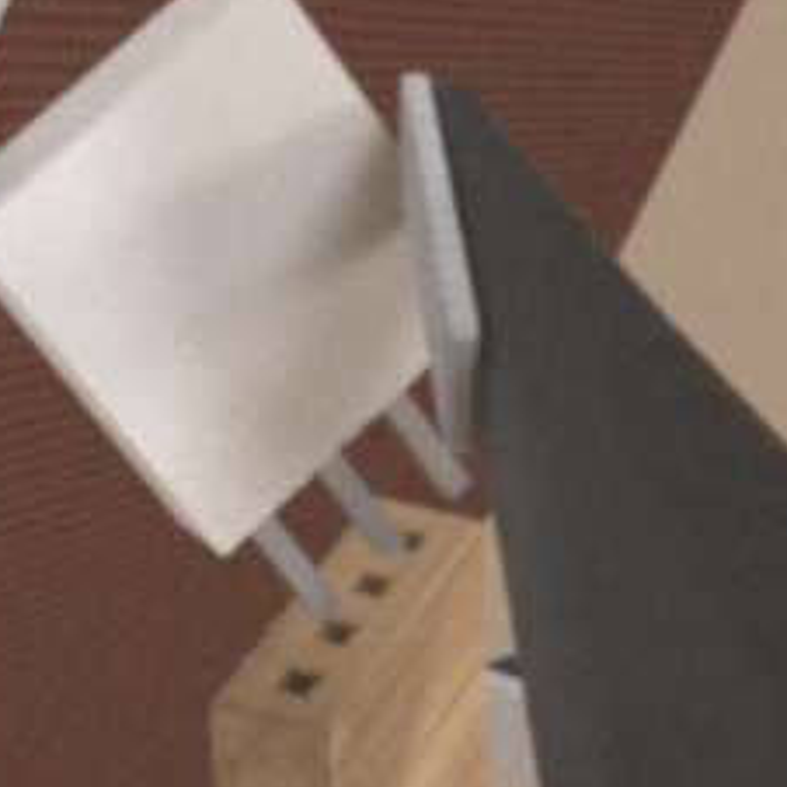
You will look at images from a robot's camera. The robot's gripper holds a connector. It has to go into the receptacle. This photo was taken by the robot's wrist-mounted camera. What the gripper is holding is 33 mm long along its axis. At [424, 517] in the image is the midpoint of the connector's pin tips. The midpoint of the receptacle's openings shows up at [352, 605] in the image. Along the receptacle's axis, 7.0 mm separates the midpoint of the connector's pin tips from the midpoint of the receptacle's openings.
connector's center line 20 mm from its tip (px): [230, 261]
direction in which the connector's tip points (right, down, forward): [0.56, 0.76, 0.33]
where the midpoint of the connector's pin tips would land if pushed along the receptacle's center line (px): [427, 619]
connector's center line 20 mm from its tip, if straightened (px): [415, 203]
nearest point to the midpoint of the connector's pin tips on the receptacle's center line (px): [348, 503]
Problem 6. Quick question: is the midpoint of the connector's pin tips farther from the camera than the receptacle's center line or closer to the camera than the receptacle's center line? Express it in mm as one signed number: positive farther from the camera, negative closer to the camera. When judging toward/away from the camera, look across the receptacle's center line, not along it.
-2
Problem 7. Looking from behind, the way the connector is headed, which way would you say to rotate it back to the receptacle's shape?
Counterclockwise.
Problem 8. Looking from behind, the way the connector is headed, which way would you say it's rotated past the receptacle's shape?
Clockwise.
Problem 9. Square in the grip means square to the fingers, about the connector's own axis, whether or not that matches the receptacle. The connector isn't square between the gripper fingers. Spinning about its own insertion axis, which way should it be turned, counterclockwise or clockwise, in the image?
clockwise
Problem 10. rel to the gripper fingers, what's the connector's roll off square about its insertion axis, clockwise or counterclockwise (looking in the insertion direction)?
counterclockwise
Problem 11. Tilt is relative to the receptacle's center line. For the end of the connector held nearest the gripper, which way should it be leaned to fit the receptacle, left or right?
right
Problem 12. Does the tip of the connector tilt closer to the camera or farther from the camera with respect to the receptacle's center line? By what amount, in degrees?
3 degrees farther
